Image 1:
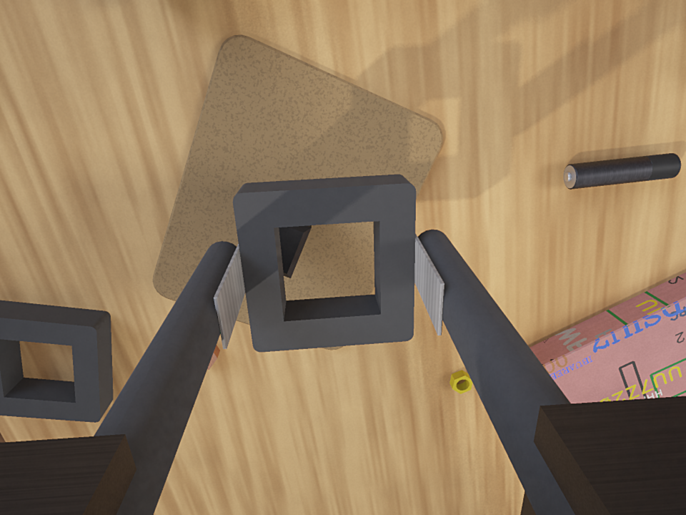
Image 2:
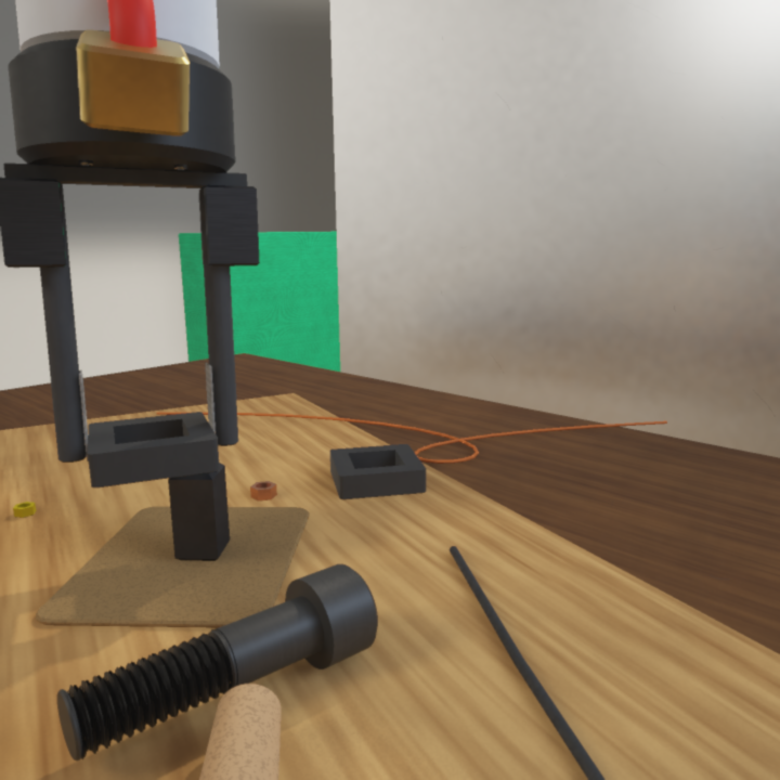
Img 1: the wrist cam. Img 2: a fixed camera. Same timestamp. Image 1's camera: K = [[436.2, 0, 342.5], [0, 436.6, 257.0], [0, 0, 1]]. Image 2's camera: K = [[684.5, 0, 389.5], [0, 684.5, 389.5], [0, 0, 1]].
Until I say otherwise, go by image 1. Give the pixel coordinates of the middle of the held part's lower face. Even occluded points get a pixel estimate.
(328, 255)
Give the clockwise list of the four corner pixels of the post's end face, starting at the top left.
(257, 215), (303, 232), (287, 273), (242, 258)
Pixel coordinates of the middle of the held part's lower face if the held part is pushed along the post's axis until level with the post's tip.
(327, 251)
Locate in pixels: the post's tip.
(272, 245)
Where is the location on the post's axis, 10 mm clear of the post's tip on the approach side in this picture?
(270, 256)
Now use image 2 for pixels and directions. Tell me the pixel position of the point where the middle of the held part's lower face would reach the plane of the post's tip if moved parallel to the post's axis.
(154, 471)
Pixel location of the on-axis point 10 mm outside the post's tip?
(195, 446)
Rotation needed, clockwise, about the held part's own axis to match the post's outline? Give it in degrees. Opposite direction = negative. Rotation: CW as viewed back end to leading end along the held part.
25
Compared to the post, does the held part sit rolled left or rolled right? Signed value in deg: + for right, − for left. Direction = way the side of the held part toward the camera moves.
25
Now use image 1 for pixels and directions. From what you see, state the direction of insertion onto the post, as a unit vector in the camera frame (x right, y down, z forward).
[-0.07, -0.36, 0.93]
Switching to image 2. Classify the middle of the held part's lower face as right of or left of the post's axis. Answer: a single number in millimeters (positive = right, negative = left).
-18
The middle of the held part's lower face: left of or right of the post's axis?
Left
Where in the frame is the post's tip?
(196, 468)
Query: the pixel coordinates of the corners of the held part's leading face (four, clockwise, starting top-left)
(91, 453), (203, 439), (220, 471), (91, 489)
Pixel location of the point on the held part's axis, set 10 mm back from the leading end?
(151, 440)
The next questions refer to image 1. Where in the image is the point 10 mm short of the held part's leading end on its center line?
(329, 267)
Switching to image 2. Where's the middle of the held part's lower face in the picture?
(153, 461)
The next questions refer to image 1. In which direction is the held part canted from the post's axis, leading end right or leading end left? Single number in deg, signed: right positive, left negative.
0
